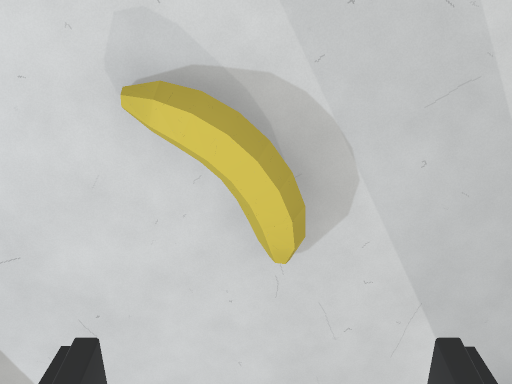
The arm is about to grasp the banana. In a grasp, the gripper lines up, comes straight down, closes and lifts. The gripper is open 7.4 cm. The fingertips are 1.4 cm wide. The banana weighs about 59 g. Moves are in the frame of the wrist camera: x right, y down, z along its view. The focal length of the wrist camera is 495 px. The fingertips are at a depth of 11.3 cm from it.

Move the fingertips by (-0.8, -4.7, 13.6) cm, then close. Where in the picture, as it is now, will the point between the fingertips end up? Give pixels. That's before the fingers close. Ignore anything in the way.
(245, 176)

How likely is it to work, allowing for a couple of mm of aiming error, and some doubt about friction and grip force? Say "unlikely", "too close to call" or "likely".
likely
